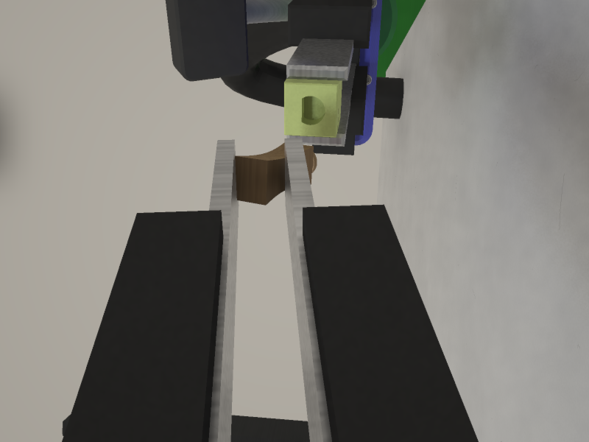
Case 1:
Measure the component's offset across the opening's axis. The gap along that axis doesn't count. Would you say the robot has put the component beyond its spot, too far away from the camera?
Yes
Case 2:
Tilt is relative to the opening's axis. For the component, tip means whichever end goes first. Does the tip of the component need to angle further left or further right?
Further left
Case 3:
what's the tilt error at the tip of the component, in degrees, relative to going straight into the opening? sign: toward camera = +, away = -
-4°
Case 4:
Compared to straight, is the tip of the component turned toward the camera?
No
